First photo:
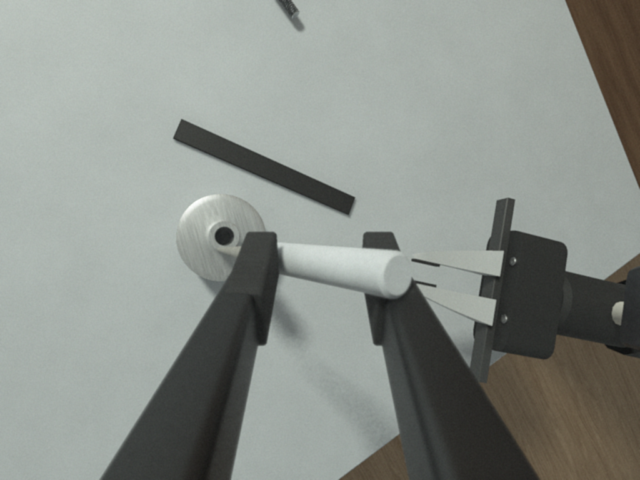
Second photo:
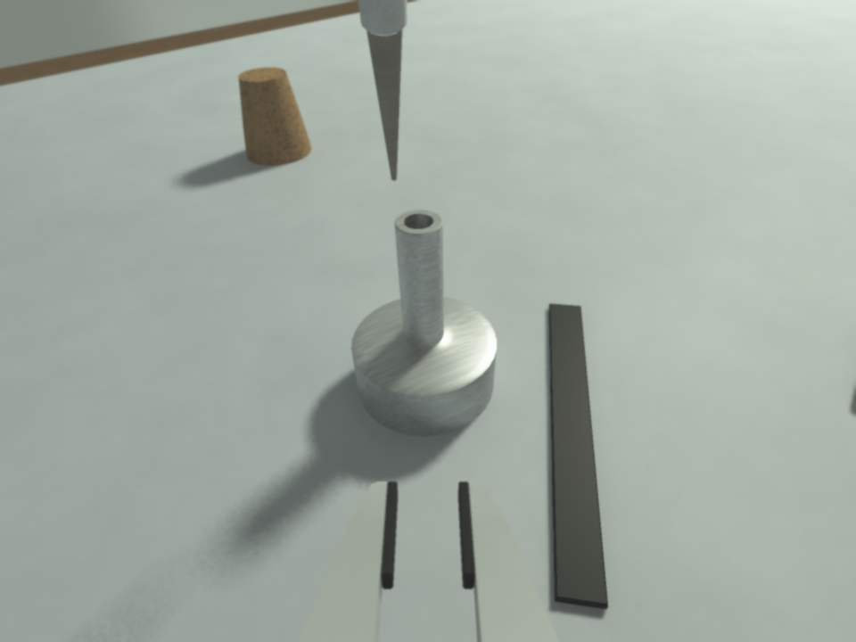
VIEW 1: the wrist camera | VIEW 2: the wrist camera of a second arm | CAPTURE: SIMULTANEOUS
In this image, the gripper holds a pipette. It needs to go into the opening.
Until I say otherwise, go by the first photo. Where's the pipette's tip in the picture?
[218, 249]
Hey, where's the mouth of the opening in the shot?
[224, 236]
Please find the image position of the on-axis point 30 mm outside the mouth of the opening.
[226, 235]
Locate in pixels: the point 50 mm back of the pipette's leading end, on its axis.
[264, 256]
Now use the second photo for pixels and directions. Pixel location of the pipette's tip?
[394, 178]
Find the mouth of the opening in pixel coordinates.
[418, 221]
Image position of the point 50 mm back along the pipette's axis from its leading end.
[384, 27]
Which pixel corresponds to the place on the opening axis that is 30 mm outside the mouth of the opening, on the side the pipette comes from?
[414, 134]
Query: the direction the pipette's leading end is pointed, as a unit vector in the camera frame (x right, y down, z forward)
[-0.01, 0.50, 0.87]
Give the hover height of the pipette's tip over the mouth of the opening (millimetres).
15 mm
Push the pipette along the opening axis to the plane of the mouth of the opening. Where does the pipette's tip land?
[397, 219]
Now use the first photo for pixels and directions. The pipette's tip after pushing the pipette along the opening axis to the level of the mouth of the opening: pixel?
[218, 249]
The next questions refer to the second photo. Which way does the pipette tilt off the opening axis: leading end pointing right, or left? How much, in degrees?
Left, 1°
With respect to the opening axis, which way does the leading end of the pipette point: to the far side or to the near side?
Far side
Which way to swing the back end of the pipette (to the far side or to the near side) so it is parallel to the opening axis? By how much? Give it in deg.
Far side, 19°
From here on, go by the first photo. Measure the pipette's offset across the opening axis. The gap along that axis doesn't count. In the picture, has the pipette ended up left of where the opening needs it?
Yes
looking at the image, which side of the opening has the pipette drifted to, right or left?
left
